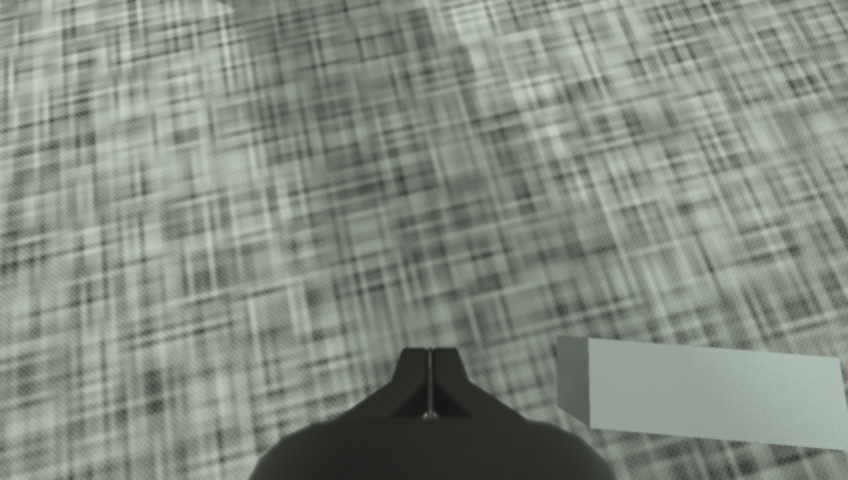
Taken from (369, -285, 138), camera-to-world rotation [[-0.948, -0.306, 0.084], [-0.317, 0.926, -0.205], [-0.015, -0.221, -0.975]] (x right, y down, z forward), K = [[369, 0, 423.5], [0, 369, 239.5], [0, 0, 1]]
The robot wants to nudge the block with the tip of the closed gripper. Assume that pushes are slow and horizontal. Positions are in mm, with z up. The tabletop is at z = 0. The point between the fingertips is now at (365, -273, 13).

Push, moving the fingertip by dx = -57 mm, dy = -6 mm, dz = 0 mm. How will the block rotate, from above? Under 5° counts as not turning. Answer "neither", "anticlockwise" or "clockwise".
anticlockwise

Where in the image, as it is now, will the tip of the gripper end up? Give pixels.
(609, 405)

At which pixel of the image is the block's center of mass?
(683, 384)

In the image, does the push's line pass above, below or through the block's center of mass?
Below it

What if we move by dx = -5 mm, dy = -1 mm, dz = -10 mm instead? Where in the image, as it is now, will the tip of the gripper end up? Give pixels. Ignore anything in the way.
(445, 363)

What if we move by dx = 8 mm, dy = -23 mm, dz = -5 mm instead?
(428, 289)
